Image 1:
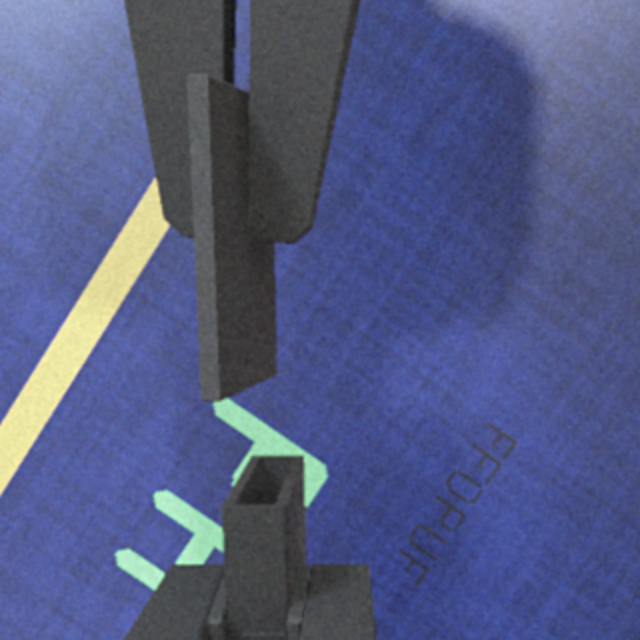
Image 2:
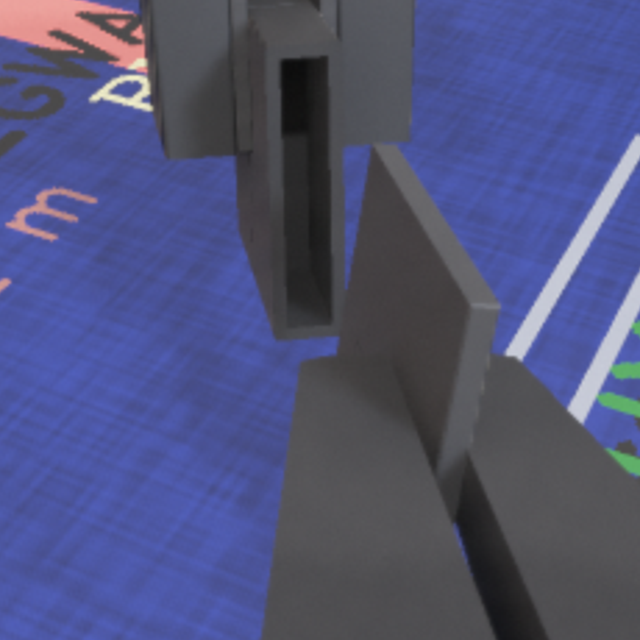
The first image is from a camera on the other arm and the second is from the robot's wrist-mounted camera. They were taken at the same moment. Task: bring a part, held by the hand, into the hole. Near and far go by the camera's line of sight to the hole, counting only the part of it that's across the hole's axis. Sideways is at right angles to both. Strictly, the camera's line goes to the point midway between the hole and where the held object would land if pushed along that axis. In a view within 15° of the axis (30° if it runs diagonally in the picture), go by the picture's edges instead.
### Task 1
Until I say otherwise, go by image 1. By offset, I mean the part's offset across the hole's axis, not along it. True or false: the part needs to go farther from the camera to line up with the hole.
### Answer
False
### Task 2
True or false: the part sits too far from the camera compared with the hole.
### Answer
True
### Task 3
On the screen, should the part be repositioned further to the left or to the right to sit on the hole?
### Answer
It should be repositioned further to the right.
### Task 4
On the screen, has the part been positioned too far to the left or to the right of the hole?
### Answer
It has been positioned too far to the left.
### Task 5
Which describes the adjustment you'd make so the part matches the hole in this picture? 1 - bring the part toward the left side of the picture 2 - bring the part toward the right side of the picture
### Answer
2
